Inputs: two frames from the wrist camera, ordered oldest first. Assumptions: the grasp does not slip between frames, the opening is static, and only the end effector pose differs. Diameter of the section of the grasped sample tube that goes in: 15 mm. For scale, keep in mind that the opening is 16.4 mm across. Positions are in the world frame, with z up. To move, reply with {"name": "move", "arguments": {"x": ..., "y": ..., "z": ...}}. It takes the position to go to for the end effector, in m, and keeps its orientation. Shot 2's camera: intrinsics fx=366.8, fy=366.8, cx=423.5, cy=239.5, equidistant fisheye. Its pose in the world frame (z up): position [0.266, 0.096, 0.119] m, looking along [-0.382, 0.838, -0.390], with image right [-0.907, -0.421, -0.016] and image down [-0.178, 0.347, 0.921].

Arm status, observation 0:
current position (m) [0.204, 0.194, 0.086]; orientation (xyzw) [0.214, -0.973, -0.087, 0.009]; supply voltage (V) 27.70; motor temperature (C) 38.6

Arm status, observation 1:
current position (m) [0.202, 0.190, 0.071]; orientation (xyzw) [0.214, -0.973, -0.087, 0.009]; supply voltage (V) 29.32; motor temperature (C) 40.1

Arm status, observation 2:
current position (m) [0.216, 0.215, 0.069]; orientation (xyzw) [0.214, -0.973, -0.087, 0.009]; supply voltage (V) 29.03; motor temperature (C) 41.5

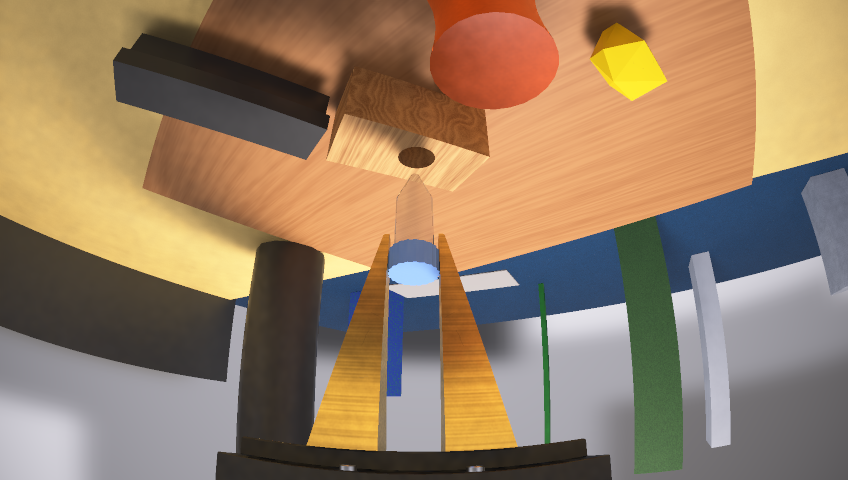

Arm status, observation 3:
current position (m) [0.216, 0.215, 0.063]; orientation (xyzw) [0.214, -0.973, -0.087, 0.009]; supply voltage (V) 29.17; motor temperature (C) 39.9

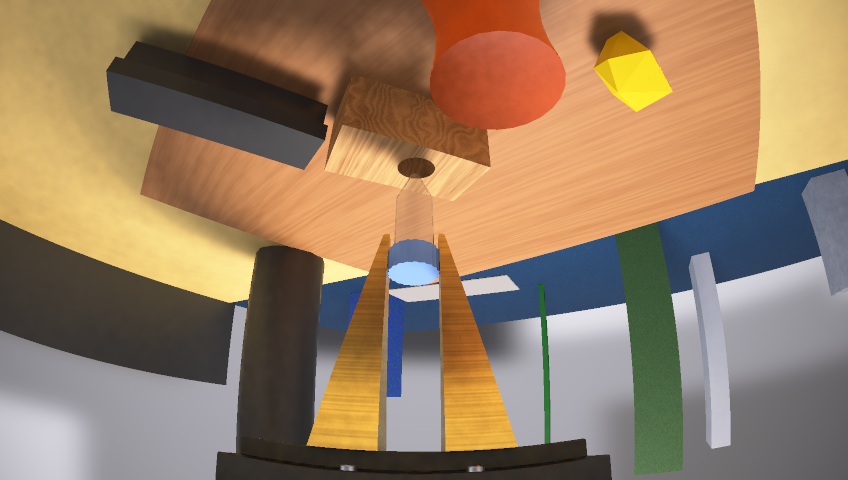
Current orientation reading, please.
[0.214, -0.973, -0.087, 0.009]
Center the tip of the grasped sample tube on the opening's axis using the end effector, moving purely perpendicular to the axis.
{"name": "move", "arguments": {"x": 0.216, "y": 0.214, "z": 0.063}}
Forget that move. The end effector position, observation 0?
[0.204, 0.194, 0.086]
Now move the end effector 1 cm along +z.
{"name": "move", "arguments": {"x": 0.216, "y": 0.215, "z": 0.073}}
